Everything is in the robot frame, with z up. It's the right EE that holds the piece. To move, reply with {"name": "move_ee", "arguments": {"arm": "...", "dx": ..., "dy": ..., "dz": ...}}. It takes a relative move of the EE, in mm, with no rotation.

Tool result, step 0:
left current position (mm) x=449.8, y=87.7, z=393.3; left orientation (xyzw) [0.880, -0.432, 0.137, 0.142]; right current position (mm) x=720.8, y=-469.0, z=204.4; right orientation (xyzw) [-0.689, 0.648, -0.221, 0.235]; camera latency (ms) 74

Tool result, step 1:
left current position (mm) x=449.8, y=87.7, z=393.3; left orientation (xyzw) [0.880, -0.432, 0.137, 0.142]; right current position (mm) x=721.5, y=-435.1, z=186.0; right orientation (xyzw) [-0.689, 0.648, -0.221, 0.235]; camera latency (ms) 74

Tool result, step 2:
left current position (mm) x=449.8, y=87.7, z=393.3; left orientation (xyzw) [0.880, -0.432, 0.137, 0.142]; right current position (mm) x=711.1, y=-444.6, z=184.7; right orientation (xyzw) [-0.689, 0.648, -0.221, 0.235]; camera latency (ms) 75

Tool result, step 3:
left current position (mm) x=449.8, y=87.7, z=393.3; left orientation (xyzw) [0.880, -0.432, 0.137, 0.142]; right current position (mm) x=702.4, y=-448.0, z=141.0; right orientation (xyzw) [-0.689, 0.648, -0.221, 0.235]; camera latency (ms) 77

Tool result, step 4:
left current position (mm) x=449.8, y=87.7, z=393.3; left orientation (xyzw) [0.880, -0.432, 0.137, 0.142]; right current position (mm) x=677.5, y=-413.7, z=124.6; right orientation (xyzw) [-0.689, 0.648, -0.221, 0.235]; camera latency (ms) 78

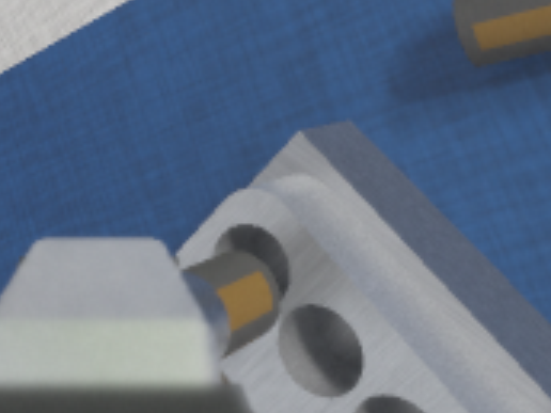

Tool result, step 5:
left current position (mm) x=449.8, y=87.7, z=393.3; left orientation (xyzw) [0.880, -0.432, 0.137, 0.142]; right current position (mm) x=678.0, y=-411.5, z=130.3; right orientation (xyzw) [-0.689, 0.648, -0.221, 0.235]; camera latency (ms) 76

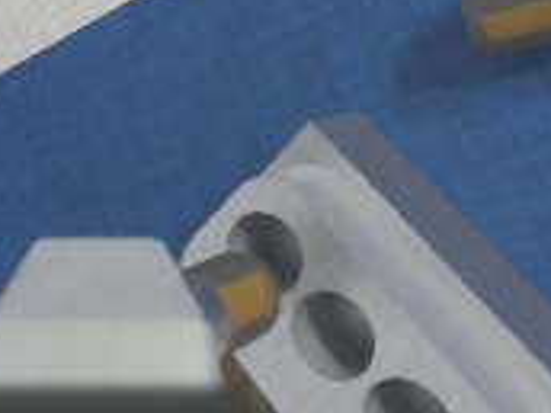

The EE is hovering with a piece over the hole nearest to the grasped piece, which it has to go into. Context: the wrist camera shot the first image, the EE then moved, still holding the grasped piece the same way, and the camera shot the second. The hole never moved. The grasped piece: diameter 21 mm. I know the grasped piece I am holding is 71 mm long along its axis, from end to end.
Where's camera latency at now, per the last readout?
76 ms
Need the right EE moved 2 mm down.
{"name": "move_ee", "arguments": {"arm": "right", "dx": 0.0, "dy": 0.0, "dz": -2.0}}
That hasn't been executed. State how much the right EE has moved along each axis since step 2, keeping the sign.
x=-33.1, y=33.1, z=-54.4
